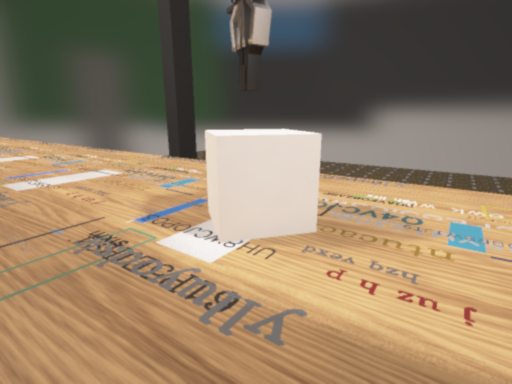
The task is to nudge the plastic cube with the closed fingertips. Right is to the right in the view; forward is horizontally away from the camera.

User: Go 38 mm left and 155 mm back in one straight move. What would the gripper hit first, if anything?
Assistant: Nothing
